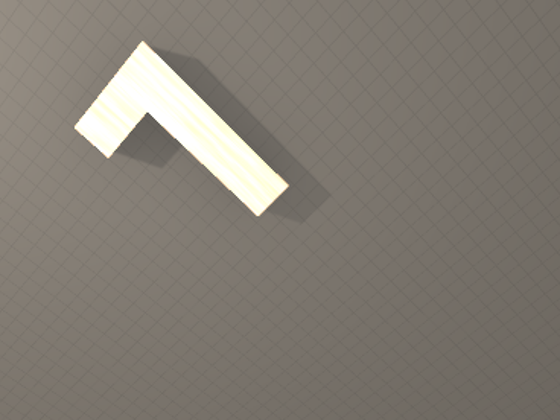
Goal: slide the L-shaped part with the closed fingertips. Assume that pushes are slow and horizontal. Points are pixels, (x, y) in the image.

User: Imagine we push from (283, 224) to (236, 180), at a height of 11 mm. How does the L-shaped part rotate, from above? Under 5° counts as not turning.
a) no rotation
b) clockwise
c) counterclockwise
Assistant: a
